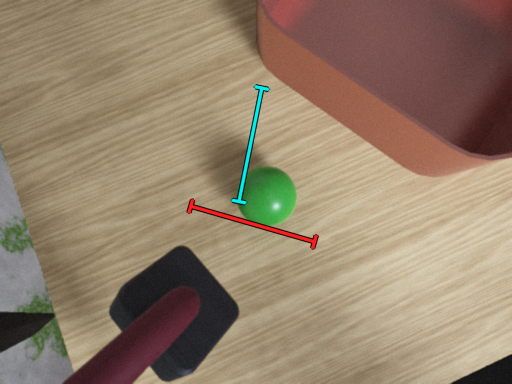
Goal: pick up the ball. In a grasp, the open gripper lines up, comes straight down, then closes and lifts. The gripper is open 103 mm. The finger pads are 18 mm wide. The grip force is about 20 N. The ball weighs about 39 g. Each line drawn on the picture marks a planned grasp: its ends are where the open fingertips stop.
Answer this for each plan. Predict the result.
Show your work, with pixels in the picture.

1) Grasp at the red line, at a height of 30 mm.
Open fingertips: [190, 206] and [314, 241]
Way in: clear.
The fingers overlap it by 14 mm from their tips.
They only catch its edge, so the first finger pushes it aside.
Answer: A finger catches its edge, and pushes it aside.
